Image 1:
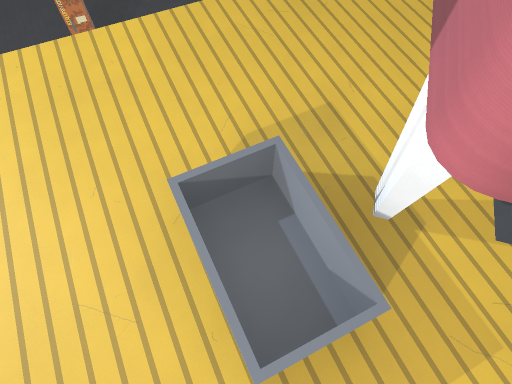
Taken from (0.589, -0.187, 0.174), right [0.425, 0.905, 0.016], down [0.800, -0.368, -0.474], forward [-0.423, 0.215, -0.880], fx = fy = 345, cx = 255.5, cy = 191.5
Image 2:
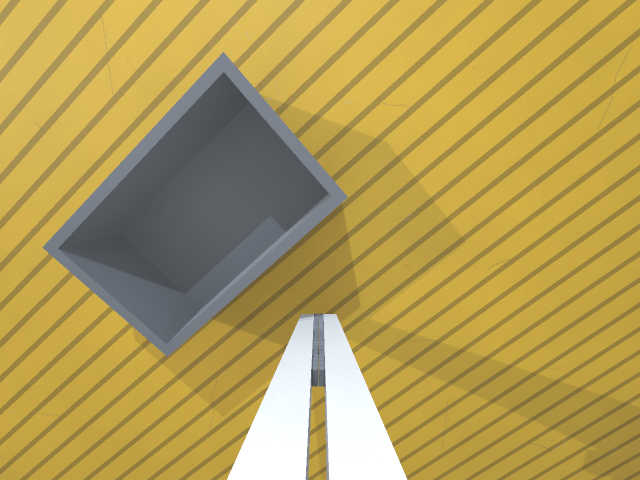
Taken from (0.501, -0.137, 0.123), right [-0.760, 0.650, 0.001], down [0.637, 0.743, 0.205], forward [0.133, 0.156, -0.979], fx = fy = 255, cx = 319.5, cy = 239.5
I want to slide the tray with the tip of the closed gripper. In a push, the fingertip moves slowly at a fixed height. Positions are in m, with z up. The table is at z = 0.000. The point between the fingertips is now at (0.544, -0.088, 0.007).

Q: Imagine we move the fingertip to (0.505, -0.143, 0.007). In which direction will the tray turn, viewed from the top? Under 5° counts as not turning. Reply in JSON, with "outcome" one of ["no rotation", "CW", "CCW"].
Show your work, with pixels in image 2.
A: The push goes from (318, 320) to (303, 181).
In image 2, it goes mostly up.
The center of mass is at (215, 216). Projected to the push's height, it's at (220, 214).
The push's line passes right of the center of mass.
Pushing up, right of the center of mass, turns it counterclockwise.
Answer: {"outcome": "CCW"}
